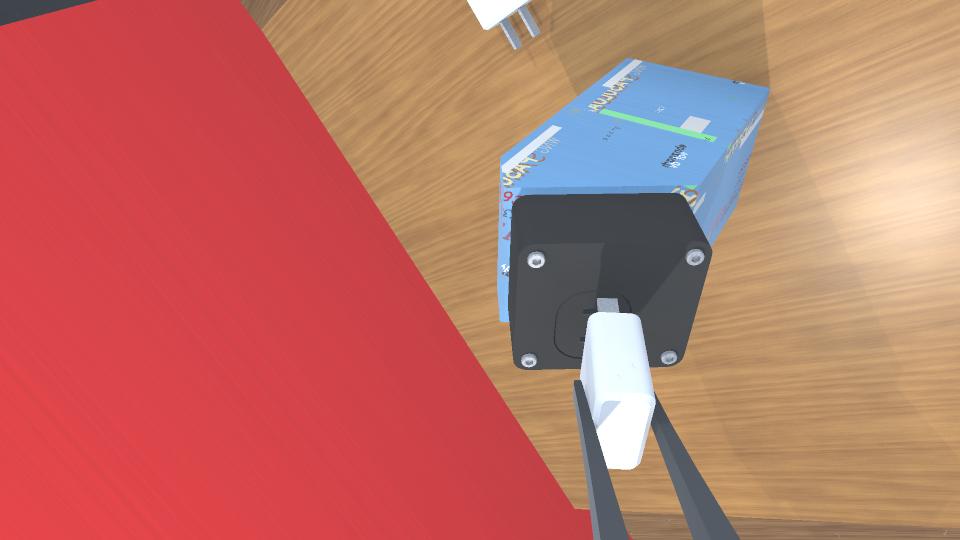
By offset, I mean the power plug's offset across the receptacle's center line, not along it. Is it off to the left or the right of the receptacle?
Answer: right
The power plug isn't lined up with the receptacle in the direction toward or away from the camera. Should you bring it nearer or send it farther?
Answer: Farther
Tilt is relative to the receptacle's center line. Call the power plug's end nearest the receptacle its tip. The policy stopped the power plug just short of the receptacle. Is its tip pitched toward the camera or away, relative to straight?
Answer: Its tip is pitched away from the camera.
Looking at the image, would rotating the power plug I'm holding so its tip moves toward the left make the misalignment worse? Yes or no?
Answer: No
